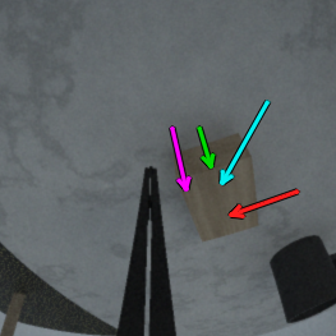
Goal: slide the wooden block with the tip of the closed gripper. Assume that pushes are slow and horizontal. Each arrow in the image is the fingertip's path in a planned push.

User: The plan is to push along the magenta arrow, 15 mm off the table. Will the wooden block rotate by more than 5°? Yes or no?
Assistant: Yes
